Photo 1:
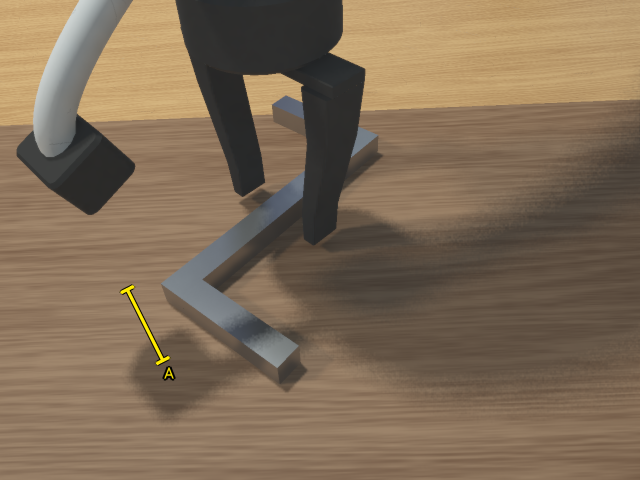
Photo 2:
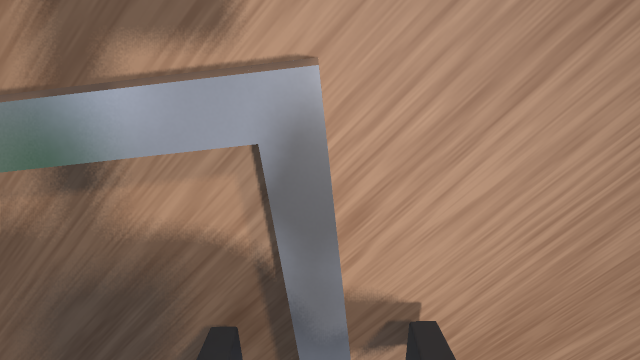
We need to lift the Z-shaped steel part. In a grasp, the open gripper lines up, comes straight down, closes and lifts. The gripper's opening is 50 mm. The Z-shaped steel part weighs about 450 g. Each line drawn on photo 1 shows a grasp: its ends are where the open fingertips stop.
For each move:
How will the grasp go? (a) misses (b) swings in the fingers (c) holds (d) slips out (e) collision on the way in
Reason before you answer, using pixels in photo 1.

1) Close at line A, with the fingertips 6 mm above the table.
Open fingertips: [127, 289] and [162, 360]
Way in: clear.
Between the pads: nothing. They close 6 mm to the side of it.
Answer: a
